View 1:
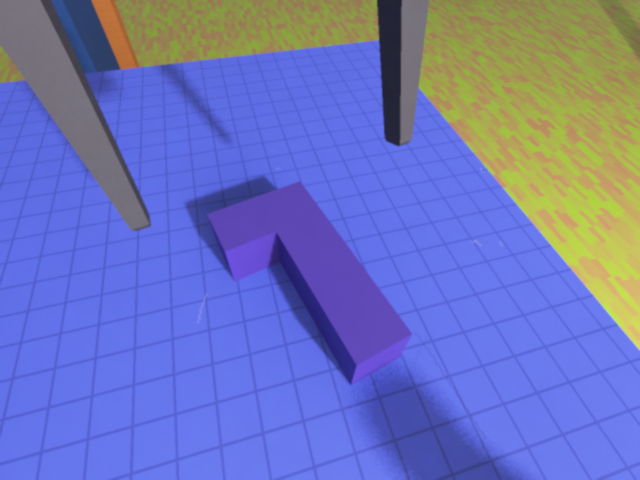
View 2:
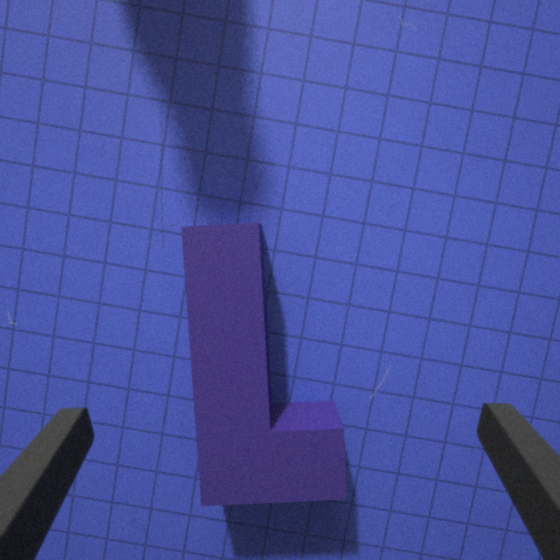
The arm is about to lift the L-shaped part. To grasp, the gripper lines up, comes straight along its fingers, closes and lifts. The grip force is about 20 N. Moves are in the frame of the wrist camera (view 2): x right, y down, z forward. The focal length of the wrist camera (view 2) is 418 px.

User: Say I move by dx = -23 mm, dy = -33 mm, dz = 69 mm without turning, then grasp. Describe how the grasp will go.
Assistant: It's held firmly, and lifts cleanly.

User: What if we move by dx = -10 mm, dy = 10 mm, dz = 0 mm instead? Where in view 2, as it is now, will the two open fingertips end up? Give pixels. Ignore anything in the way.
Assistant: [39, 473] and [428, 469]
